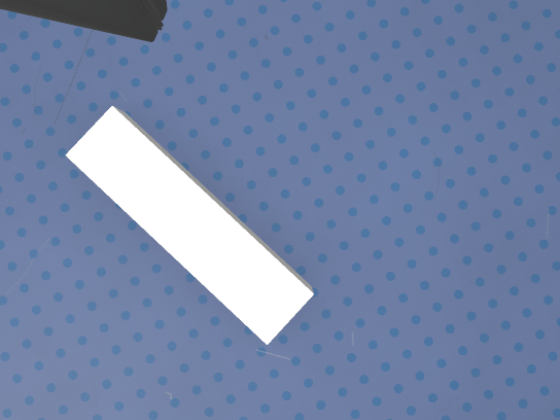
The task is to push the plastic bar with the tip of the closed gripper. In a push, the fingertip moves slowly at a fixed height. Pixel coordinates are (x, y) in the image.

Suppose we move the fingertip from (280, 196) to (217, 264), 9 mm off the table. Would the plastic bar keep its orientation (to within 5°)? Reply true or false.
false
